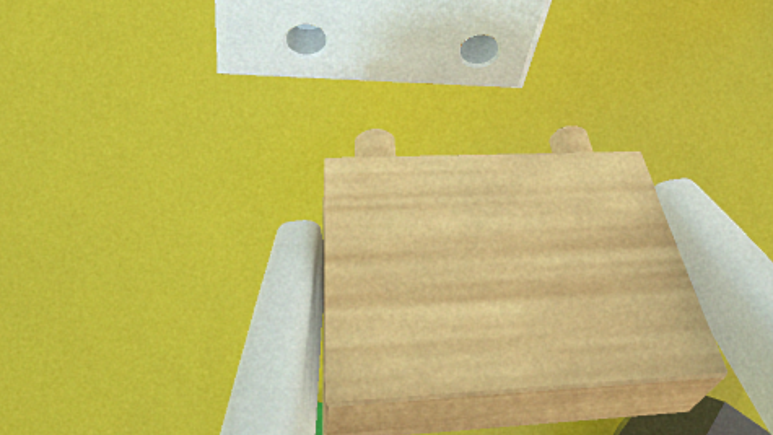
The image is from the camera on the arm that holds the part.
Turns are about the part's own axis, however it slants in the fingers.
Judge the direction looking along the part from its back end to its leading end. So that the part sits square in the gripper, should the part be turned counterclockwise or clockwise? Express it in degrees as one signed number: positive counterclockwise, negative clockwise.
8
